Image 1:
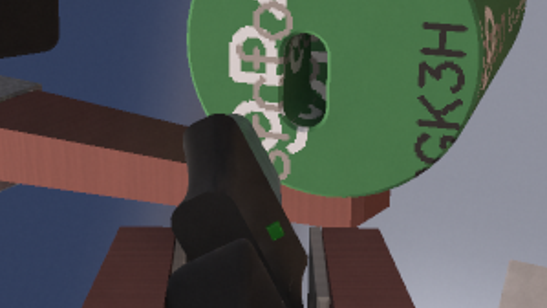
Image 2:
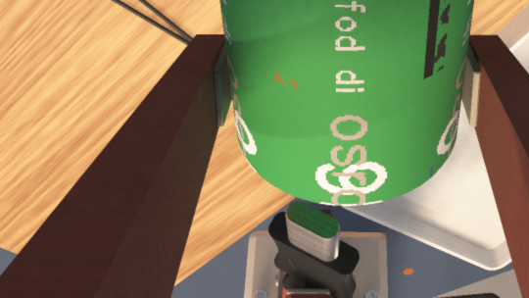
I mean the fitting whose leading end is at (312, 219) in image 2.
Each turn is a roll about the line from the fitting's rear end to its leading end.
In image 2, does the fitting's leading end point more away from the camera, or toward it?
Toward
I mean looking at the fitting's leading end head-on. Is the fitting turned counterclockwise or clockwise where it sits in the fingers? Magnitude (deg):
27° clockwise
